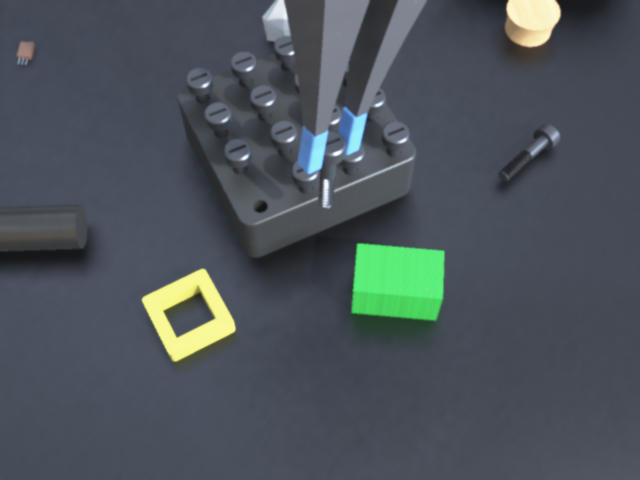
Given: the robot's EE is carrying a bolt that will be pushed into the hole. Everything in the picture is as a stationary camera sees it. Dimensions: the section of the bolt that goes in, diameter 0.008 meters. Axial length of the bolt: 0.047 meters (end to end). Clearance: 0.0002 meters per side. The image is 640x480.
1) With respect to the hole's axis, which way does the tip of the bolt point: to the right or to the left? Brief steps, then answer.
Tip at [325, 202]
30 mm back along its center line: [328, 165]
If it were straight, that would be at [325, 170]
The difference has a component of 2.9 px to the right
At about 2.05 px/mm, that's 2.9 / 2.05 = 1.4 mm
Its upper end leans asin(1.4 / 30) = 3° that way, so its tip points to the left
=> Left

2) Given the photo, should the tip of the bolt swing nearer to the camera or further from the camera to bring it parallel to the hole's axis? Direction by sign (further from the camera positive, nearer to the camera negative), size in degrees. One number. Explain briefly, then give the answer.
If it were straight, the bolt would be seen about 31° from end-on
It's seen about 37° from end-on
Its upper end leans 37 - 31 = 6° further from the camera, so its tip points nearer to the camera
=> 6

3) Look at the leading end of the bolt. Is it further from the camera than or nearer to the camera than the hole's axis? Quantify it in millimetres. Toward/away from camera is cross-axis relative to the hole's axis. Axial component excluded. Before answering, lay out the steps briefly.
Tip at [325, 202], hole at [260, 206]
Gap along the axis ≈ 30.5 mm
Pushed straight in, it lands at [324, 231]
Its miss has a component of 28.2 px nearer to the camera
Scale that way ≈ 1.56 px/mm
Offset = 28.2 / 1.56 = 18.1 mm
=> Nearer, 18.1 mm

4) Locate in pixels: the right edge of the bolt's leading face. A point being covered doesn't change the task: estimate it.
[332, 202]

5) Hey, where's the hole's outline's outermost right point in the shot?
[267, 206]

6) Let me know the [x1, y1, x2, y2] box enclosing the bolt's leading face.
[317, 196, 332, 208]

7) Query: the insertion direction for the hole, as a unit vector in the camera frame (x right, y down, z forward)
[0.00, 0.48, 0.88]

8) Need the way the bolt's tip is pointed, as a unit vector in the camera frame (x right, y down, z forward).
[-0.04, 0.56, 0.83]

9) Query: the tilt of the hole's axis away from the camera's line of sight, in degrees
31 degrees

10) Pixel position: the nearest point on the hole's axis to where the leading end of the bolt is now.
[256, 176]

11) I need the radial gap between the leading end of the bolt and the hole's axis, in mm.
39.4 mm
